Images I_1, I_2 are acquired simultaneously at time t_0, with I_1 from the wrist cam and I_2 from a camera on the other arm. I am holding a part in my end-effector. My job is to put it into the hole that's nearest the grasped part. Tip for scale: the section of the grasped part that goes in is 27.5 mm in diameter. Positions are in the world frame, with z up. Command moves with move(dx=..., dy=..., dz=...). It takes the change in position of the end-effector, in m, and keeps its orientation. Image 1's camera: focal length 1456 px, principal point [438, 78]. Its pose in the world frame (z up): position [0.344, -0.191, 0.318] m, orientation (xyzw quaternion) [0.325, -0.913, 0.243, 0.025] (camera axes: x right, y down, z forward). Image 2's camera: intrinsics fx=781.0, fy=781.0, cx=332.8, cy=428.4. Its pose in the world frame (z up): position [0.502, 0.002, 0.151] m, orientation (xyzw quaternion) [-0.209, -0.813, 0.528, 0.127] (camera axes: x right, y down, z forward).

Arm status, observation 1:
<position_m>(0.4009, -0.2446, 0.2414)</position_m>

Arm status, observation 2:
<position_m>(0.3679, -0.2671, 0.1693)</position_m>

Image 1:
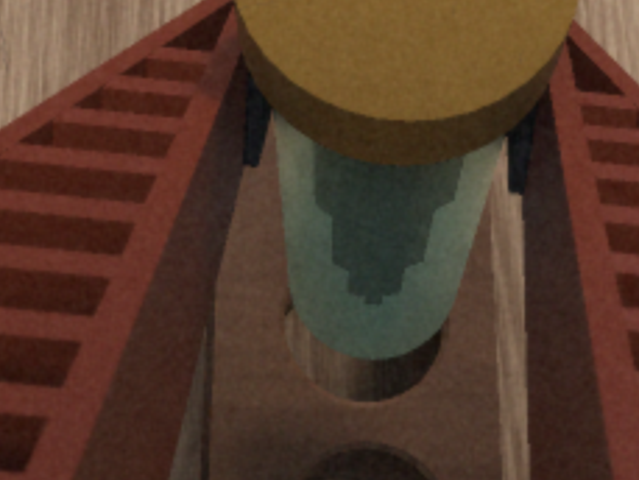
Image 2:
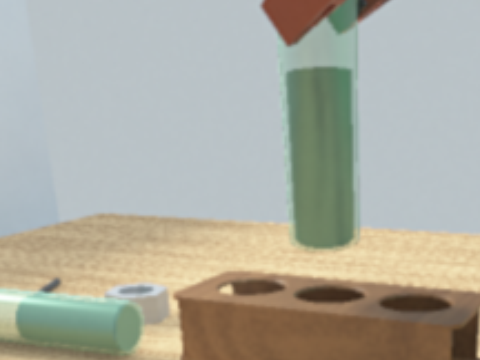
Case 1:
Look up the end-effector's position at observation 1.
(0.4009, -0.2446, 0.2414)
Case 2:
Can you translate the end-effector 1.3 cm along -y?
move(dx=0.0000, dy=-0.0130, dz=0.0000)
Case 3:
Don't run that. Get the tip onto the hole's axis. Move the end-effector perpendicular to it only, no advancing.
move(dx=-0.0024, dy=-0.0003, dz=0.0000)
